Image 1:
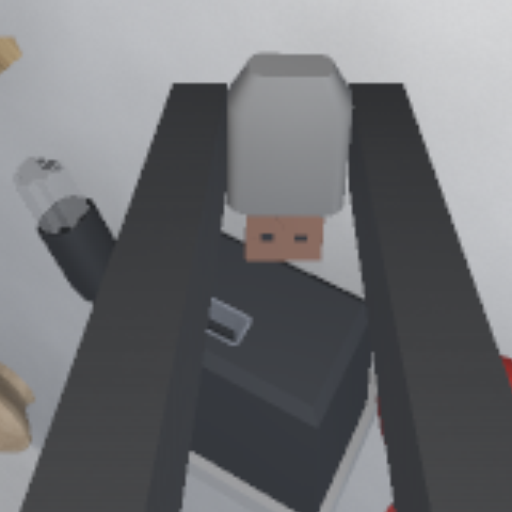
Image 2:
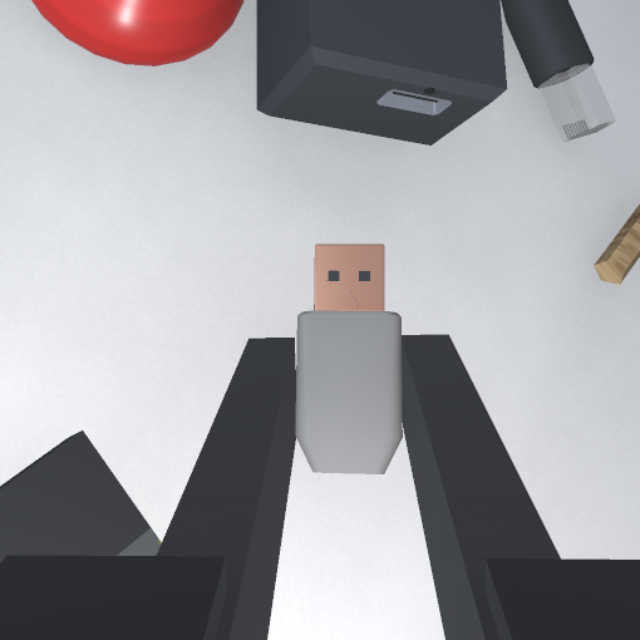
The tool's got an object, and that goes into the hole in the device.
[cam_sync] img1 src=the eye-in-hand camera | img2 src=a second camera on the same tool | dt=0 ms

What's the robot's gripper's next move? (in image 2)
Swing the object's rear end 4° toward the camera, pivoting on its tip. Roll it 28° clockwise, as seen from its rear end. Shift the object 12.8 mm right and 7.3 mm away from the camera. Then slide it straight in.
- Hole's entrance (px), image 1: (213, 316)
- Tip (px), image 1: (283, 249)
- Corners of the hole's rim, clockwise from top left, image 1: (192, 290), (249, 319), (235, 343), (177, 313)
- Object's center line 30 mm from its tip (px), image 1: (289, 112)
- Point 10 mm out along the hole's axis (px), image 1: (210, 285)
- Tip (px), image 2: (349, 246)
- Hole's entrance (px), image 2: (414, 102)
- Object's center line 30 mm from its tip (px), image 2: (348, 419)
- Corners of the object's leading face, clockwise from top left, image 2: (314, 243), (384, 243), (383, 250), (315, 250)
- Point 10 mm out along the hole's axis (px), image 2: (416, 150)
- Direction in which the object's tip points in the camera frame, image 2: [0.03, -0.98, 0.20]
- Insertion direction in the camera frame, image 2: [0.00, -0.96, 0.27]
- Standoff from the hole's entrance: 30.7 mm
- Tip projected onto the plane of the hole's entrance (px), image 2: (345, 89)
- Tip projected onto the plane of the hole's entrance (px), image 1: (283, 351)
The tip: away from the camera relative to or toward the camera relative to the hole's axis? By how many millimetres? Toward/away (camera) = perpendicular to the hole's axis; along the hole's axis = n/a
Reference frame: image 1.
Toward, 7.7 mm
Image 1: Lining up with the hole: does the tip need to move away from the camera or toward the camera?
Away
